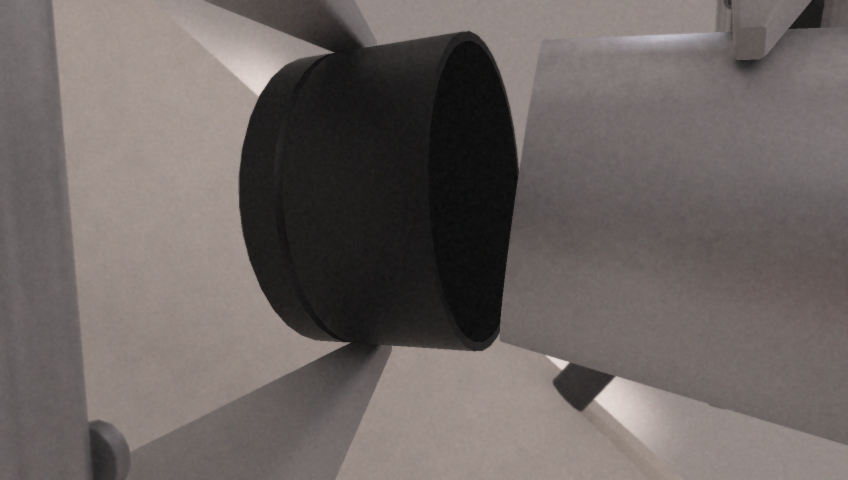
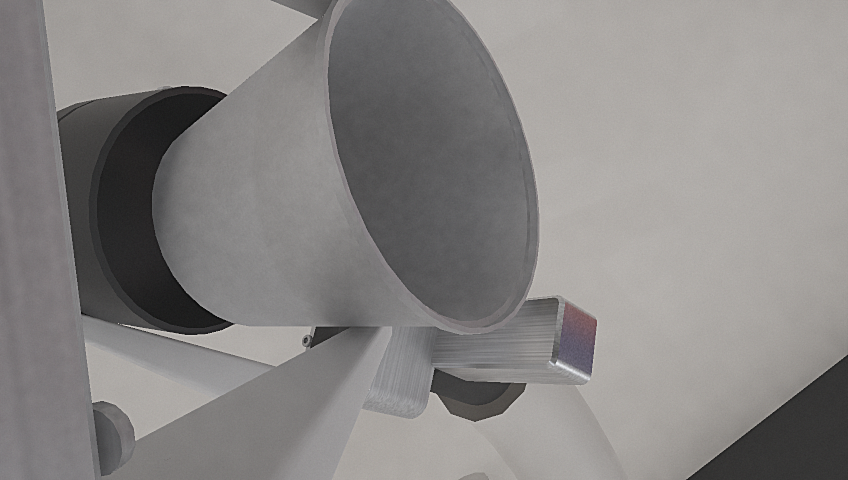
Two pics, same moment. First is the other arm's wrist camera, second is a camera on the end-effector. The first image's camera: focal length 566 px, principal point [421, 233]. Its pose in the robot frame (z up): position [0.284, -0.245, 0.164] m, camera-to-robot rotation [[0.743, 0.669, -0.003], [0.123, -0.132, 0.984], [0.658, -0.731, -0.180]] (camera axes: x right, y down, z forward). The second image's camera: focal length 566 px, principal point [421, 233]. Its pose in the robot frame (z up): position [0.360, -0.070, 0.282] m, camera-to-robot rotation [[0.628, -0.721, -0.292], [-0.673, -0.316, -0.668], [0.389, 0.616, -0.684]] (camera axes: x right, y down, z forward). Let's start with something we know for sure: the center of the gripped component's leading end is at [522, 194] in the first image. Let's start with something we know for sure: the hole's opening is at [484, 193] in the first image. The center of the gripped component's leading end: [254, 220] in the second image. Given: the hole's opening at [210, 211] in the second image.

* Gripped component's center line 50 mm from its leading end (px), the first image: [819, 232]
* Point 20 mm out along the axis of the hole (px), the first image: [585, 189]
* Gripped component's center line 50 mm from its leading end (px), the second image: [405, 167]
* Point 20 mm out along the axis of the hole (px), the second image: [268, 212]
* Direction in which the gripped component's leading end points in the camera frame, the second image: [-0.80, 0.21, 0.57]
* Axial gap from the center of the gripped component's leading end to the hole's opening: 9.3 mm
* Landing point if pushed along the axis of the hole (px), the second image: [229, 219]
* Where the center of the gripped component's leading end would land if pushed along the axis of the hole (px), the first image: [474, 196]
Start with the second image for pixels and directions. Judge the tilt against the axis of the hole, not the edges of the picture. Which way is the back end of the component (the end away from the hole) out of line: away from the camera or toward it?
Toward it
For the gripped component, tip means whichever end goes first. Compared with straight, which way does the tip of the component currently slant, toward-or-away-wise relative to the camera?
Away from the camera
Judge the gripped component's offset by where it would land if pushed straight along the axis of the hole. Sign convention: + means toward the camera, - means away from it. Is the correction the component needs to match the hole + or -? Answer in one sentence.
The correction is +.
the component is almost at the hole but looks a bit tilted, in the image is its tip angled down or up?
its tip is angled down.
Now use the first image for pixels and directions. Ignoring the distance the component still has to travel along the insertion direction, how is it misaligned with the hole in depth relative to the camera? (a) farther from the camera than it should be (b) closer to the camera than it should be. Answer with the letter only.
b
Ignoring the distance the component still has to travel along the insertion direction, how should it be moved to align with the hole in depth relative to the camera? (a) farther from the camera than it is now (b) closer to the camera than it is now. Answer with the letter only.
a
